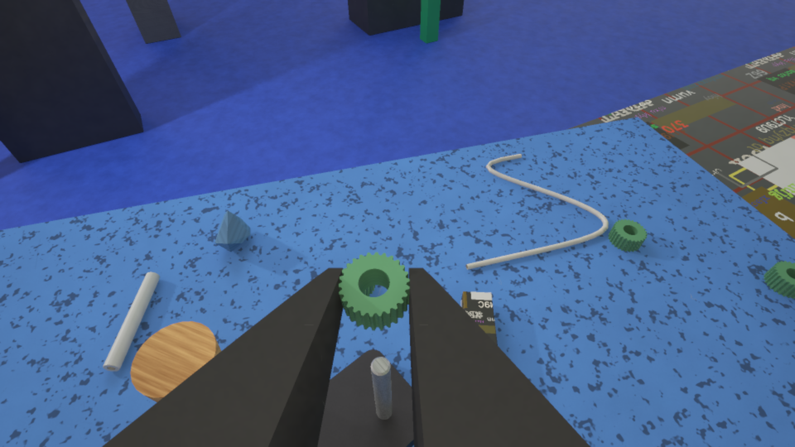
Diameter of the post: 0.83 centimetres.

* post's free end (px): (380, 365)
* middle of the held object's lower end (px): (376, 298)
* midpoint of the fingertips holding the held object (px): (376, 283)
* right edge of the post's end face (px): (388, 364)
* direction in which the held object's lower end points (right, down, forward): [0.01, 0.58, 0.81]
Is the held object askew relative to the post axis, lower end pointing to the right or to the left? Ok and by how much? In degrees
1.2° right
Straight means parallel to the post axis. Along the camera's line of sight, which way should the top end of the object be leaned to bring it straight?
Away from the camera
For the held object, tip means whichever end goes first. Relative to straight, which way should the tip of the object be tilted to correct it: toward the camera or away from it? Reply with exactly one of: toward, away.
toward
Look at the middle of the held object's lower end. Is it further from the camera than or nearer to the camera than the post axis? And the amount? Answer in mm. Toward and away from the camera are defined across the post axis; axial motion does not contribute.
3.2 mm further
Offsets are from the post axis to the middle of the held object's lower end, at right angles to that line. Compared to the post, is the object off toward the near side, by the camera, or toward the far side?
Toward the far side, 3.2 mm.
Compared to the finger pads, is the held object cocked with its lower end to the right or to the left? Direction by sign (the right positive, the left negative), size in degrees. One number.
0.7
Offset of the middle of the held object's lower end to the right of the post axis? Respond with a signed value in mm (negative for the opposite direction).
0.4
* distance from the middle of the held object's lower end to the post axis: 3.3 mm
